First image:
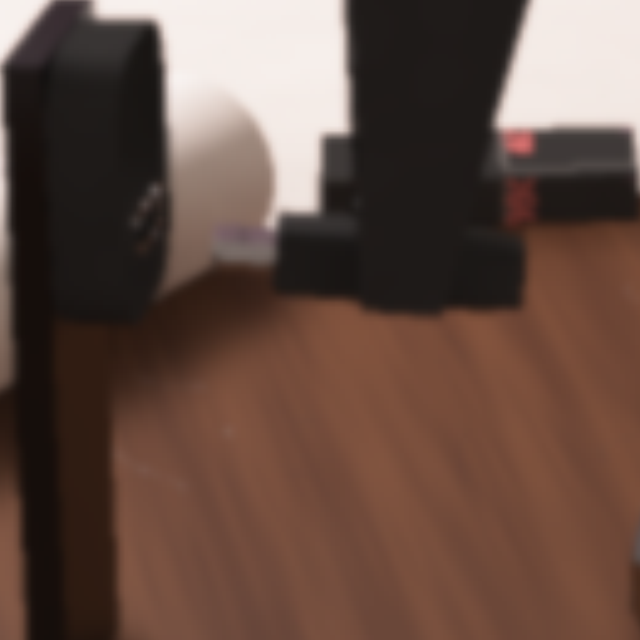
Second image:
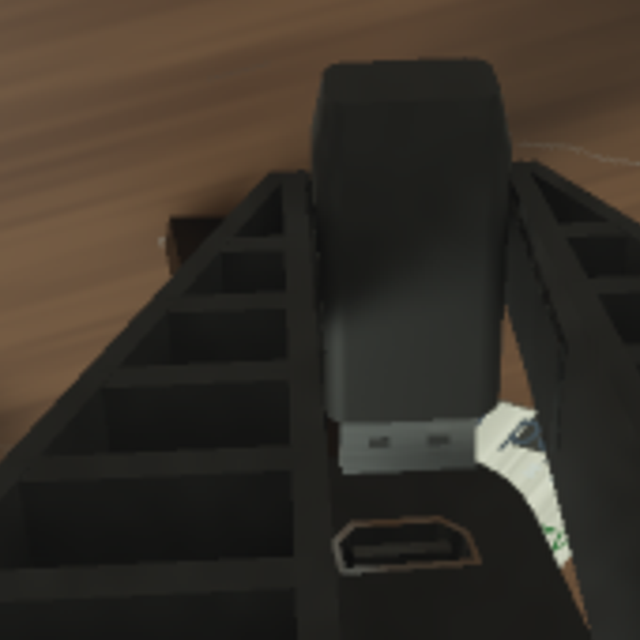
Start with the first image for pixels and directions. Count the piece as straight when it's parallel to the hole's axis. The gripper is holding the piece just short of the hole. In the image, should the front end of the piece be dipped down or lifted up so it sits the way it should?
down
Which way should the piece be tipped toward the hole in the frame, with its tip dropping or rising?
dropping
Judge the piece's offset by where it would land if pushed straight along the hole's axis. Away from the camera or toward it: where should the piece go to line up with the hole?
Toward it
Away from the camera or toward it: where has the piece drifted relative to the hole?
Away from it
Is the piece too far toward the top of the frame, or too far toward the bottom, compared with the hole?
Too far toward the bottom
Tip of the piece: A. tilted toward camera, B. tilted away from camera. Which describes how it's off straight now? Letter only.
A
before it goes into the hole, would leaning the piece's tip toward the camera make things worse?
yes
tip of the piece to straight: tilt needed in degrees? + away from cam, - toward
+13°
